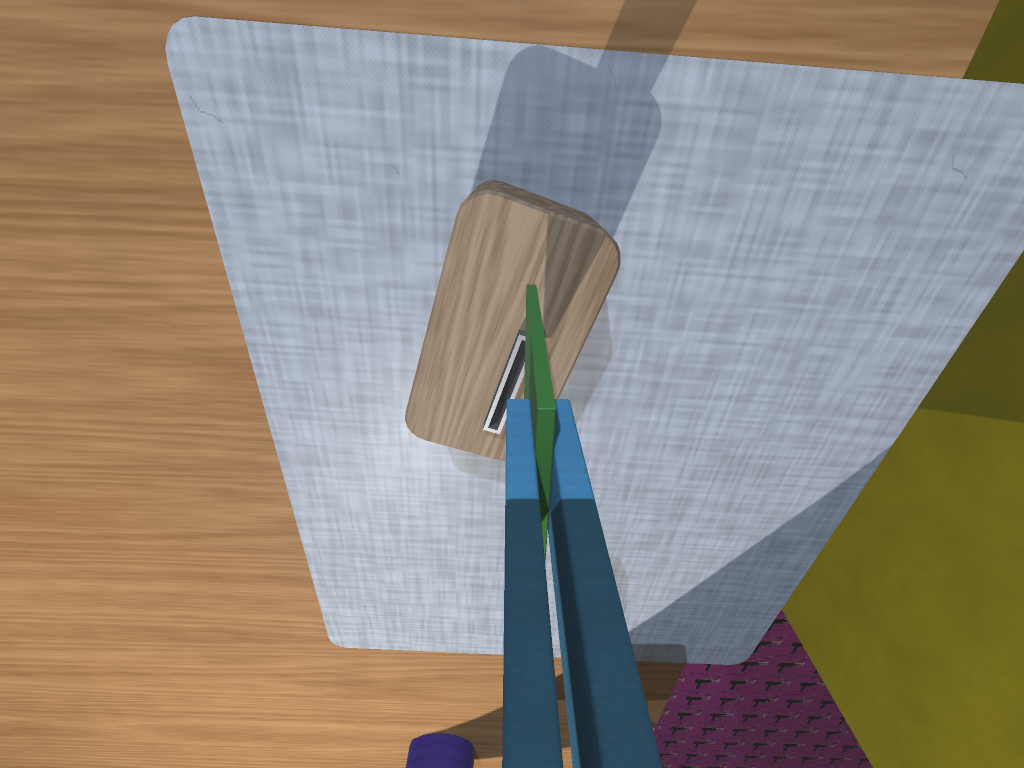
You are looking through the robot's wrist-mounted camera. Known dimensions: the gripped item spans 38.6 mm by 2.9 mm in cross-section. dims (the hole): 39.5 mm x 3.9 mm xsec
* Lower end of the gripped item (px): [529, 344]
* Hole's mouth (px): [508, 388]
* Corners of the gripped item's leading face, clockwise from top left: [526, 284], [536, 284], [532, 395], [524, 395]
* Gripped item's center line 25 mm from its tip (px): [532, 383]
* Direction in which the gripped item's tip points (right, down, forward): [0.01, -0.50, 0.86]
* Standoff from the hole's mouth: 0.0112 m
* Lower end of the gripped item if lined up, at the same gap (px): [508, 404]
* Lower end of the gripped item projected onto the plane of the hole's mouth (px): [528, 330]
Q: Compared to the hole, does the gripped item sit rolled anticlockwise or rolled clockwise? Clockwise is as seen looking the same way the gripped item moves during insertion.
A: Anticlockwise
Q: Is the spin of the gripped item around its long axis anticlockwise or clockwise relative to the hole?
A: Anticlockwise
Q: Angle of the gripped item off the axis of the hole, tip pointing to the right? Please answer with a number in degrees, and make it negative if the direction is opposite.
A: 0
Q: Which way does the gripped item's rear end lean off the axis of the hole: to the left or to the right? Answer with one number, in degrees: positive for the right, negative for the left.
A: 0
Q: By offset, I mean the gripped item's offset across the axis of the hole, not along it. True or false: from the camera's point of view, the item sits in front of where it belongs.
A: True
